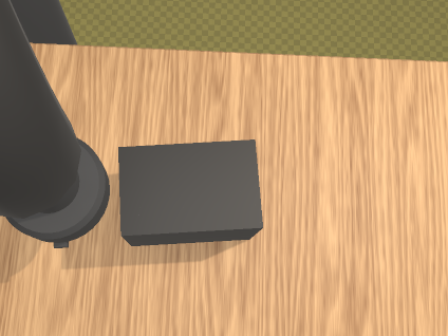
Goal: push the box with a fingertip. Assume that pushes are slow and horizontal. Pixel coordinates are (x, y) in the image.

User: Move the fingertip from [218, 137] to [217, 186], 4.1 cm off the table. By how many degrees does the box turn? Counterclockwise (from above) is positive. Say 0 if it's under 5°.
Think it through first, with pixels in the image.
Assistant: In the image, it goes mostly down.
The center of mass is at [188, 196].
The push's line passes right of the center of mass.
Pushing down, right of the center of mass, turns it clockwise.
Answer: -21
